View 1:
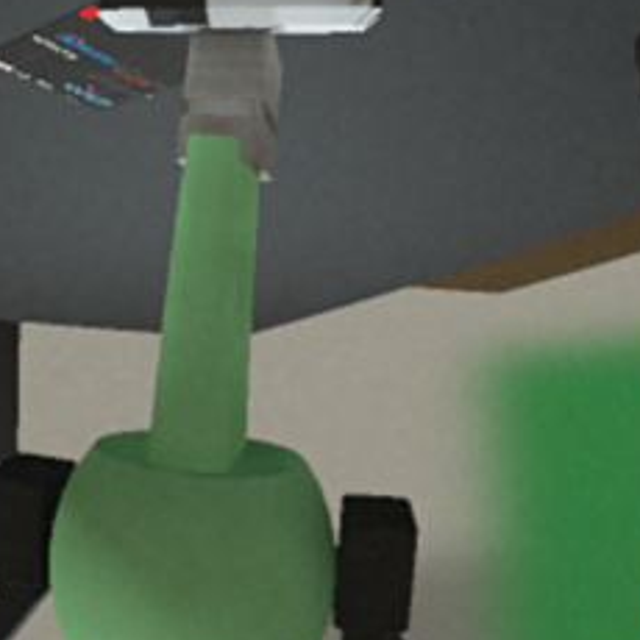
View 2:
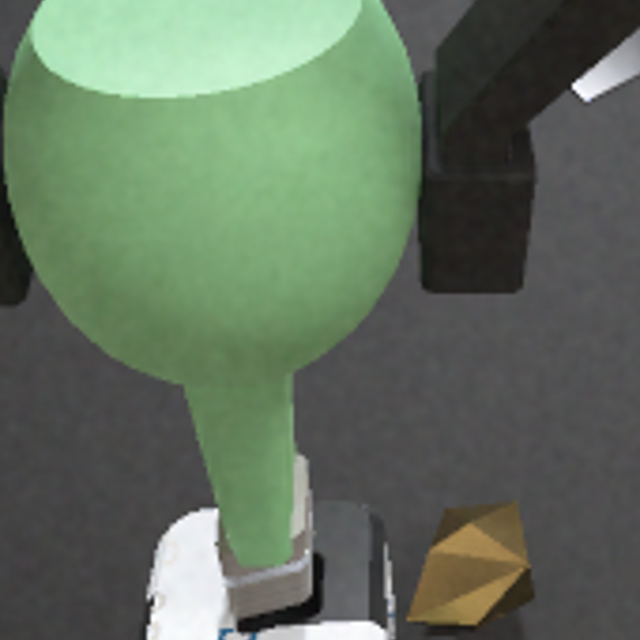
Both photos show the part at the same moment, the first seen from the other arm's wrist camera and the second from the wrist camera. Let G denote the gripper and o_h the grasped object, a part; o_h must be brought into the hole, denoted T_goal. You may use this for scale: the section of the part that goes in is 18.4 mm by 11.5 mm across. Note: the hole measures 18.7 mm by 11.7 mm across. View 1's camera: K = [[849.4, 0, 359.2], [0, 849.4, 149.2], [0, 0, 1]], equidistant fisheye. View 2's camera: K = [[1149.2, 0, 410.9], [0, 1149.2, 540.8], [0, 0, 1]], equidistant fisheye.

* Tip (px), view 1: [238, 45]
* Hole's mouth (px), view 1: [228, 29]
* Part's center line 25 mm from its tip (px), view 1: [219, 224]
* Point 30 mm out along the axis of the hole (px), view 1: [232, 244]
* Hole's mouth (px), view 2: [281, 585]
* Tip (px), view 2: [273, 565]
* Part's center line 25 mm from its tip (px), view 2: [257, 459]
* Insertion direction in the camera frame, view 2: [0.07, 0.75, 0.65]
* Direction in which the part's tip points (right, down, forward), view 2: [-0.02, 0.55, 0.84]
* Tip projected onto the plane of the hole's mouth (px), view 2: [275, 576]
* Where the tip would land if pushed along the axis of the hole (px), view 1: [238, 29]
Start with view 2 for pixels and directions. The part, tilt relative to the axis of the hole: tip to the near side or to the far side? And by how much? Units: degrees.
Far side, 17°
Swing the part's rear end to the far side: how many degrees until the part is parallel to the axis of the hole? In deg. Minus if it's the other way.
17
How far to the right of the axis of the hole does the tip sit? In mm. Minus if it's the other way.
-0.6
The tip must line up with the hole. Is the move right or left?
Right
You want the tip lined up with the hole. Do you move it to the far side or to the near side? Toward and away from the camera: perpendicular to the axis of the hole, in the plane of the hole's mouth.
Near side
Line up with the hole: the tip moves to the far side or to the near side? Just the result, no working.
Near side
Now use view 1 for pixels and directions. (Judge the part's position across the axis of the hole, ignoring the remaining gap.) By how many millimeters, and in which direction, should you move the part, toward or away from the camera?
1.9 mm toward the camera
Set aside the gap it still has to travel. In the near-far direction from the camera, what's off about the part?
It's too far from the camera.
